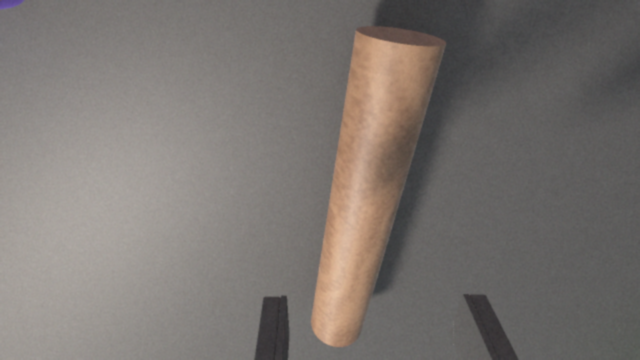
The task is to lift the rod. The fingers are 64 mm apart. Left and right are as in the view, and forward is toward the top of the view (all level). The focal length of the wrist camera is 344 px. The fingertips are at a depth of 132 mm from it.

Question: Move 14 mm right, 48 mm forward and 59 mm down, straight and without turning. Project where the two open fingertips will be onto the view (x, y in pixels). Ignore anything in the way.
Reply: [323, 133] and [464, 132]

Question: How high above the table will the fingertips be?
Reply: 24 mm

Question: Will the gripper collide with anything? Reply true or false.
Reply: false
